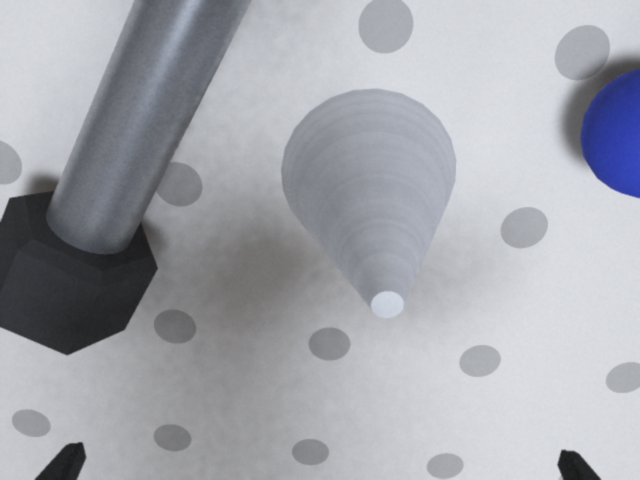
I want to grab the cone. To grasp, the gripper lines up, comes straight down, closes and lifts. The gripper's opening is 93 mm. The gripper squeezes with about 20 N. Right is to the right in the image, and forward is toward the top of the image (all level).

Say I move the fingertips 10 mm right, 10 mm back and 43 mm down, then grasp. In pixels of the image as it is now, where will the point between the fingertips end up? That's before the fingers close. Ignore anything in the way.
[360, 352]

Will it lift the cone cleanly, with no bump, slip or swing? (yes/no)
no
